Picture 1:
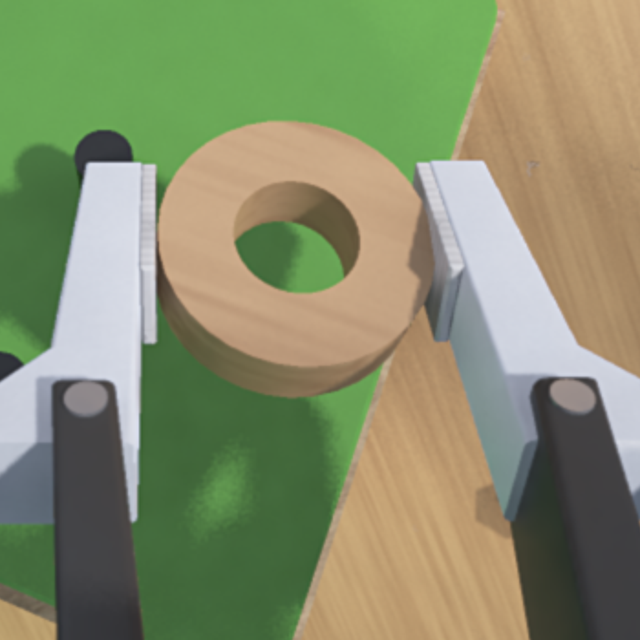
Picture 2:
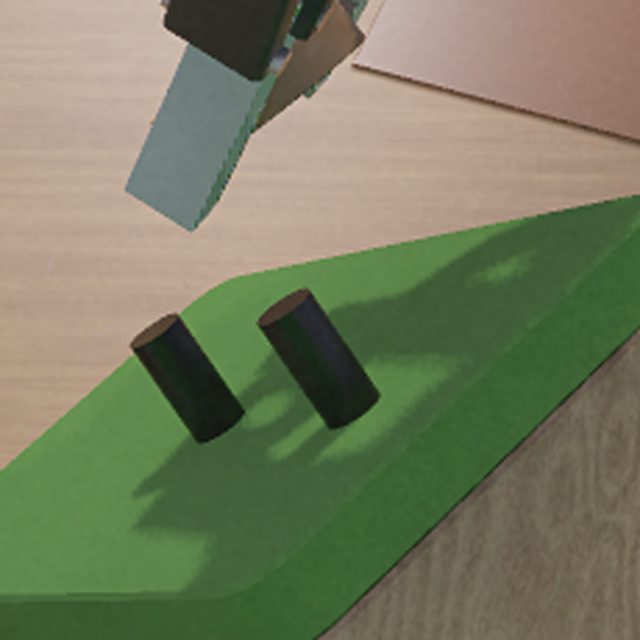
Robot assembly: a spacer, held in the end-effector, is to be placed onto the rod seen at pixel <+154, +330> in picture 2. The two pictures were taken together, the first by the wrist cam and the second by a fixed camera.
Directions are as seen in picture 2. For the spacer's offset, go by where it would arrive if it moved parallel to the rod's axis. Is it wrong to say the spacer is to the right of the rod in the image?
No
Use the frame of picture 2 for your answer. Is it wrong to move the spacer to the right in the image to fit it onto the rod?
Yes
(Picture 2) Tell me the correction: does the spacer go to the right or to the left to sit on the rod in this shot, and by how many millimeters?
To the left, 38 millimeters
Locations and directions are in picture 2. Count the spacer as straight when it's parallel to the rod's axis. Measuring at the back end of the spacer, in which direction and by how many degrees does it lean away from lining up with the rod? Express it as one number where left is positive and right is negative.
+4°
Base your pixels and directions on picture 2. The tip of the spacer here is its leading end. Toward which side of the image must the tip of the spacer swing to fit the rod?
Left
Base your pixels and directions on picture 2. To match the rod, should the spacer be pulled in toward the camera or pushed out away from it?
Pulled in
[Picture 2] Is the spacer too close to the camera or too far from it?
Too far
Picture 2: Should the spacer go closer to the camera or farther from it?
Closer
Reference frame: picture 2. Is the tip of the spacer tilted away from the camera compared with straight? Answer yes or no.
no
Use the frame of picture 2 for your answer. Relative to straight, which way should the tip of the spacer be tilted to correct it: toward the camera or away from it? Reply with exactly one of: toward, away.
away
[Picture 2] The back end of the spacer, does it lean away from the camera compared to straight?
Yes
